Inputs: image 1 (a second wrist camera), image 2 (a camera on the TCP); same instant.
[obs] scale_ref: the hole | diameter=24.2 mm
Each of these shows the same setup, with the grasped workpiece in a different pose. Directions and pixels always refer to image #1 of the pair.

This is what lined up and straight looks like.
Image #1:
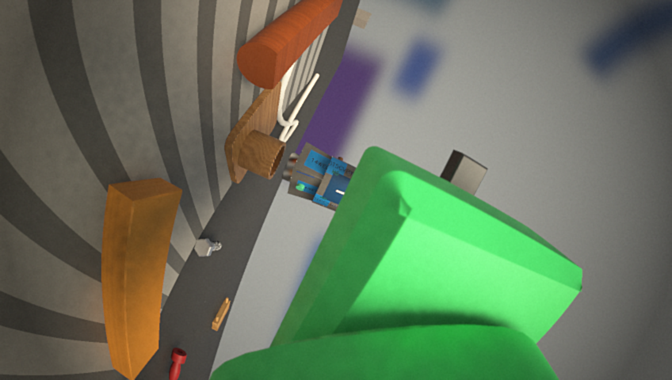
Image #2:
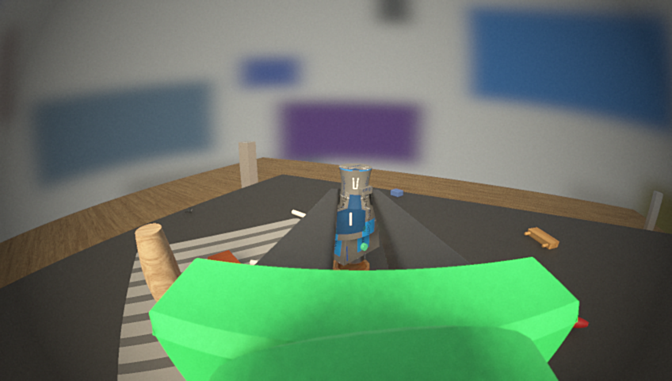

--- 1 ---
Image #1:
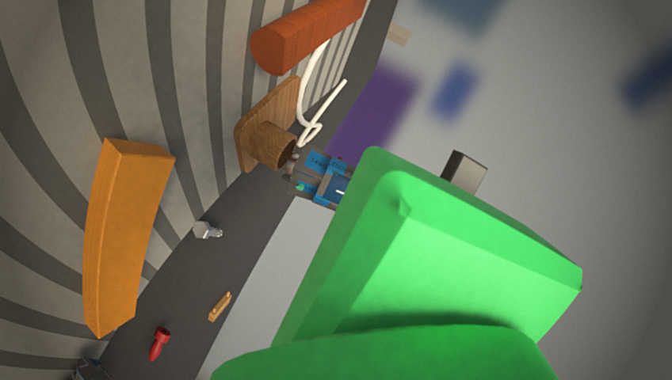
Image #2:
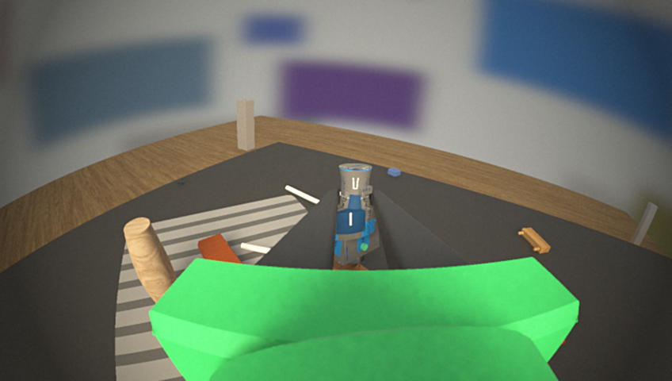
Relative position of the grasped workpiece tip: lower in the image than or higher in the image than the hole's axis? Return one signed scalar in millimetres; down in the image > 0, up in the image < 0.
7.0

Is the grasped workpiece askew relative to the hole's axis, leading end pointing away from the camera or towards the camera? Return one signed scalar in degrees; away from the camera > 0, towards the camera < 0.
-7

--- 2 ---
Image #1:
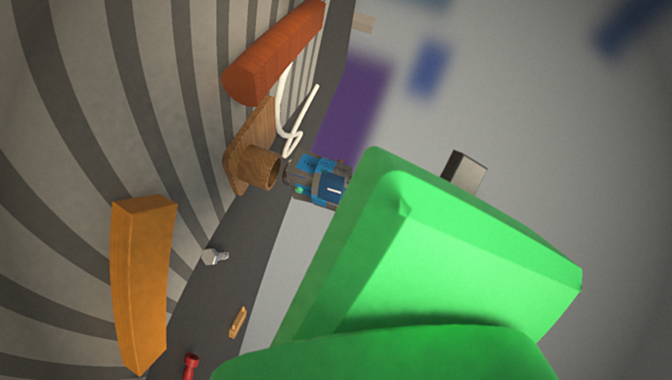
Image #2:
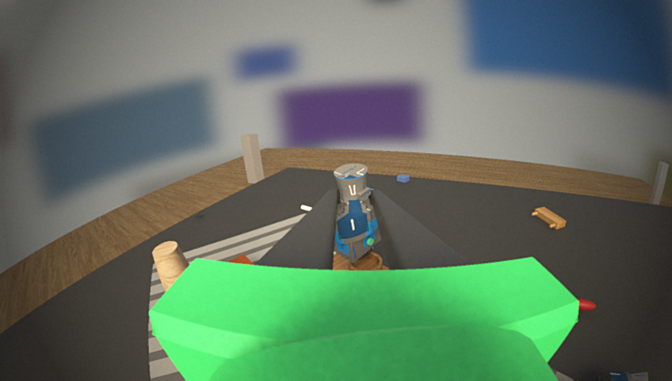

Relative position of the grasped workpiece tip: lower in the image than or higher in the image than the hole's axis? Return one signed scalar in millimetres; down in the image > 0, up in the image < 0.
-4.5

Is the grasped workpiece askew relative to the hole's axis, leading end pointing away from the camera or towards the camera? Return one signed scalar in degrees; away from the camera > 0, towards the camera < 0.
10

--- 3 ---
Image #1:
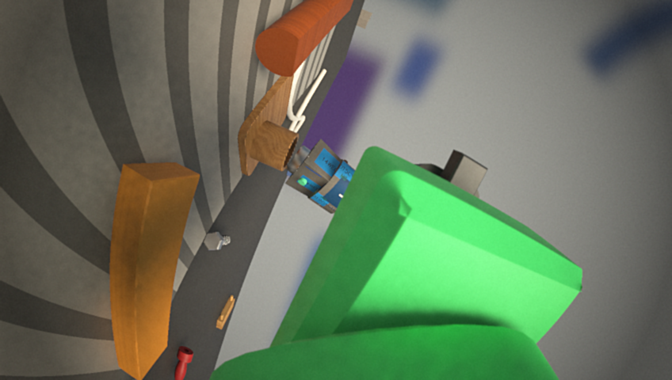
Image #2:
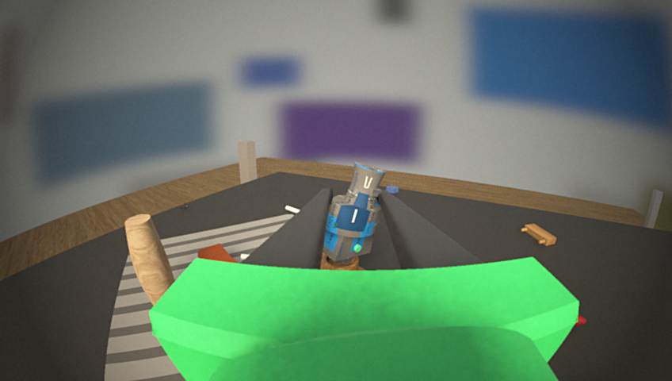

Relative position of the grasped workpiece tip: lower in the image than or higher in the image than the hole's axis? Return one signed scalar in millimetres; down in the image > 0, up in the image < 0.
1.6

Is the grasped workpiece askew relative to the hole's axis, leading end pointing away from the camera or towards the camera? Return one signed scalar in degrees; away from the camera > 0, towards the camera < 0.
-7

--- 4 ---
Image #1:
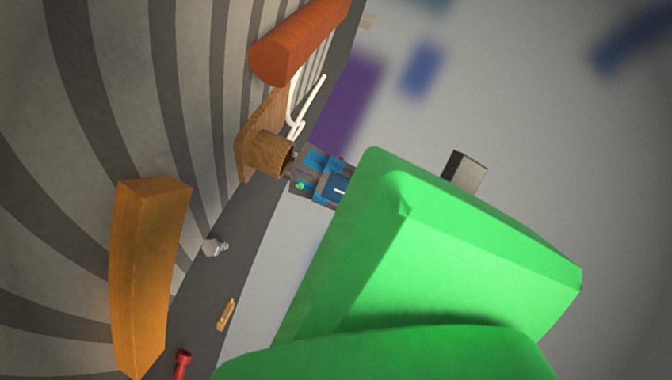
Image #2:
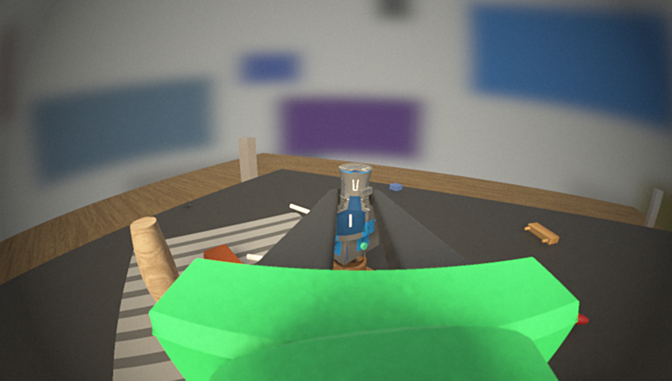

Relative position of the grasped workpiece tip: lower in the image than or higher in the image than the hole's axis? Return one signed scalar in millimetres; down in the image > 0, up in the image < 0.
2.0

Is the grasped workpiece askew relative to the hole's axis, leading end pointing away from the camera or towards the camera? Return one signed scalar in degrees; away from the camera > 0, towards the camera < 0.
3

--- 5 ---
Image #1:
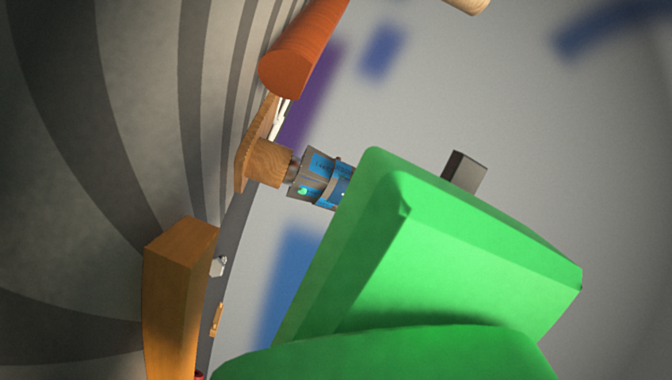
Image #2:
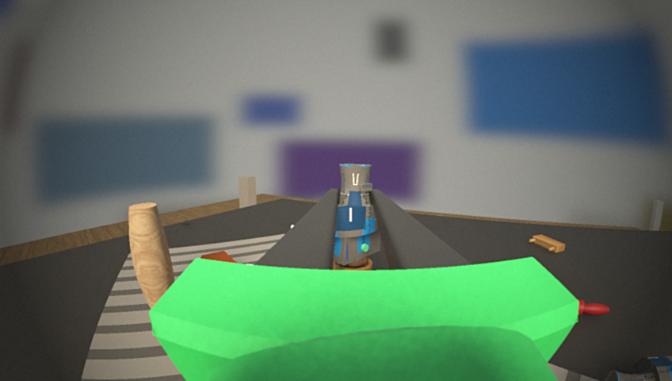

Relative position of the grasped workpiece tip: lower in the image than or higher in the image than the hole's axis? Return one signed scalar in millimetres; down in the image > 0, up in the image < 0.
-0.8

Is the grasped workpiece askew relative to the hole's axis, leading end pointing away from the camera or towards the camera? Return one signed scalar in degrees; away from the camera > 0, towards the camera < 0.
0
